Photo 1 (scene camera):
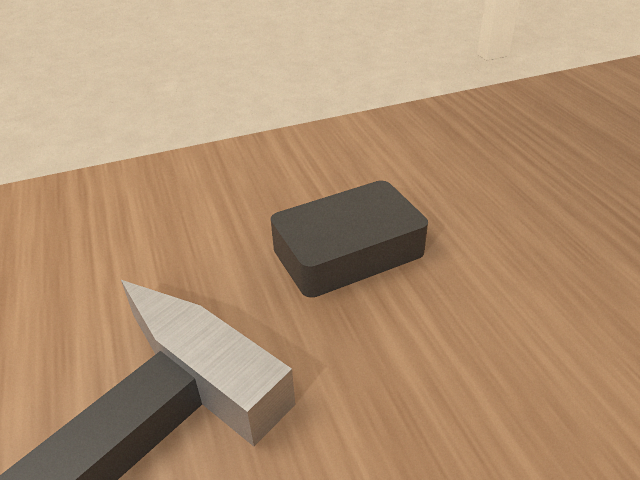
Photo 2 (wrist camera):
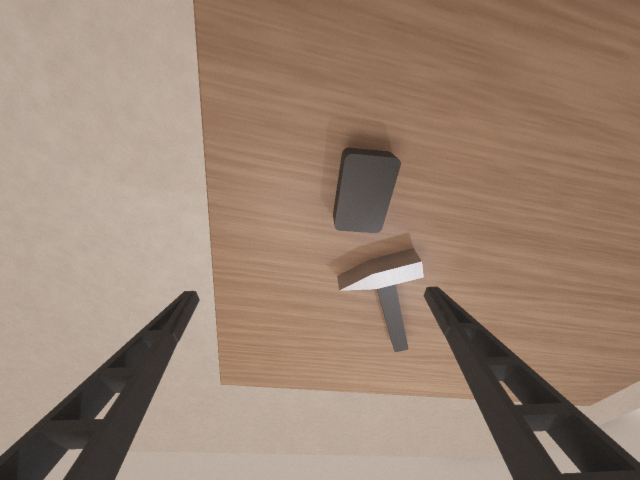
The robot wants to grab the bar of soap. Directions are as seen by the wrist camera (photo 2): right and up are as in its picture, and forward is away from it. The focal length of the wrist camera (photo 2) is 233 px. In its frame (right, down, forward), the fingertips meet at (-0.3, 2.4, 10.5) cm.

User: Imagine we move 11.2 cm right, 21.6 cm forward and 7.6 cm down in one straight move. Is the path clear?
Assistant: Yes.
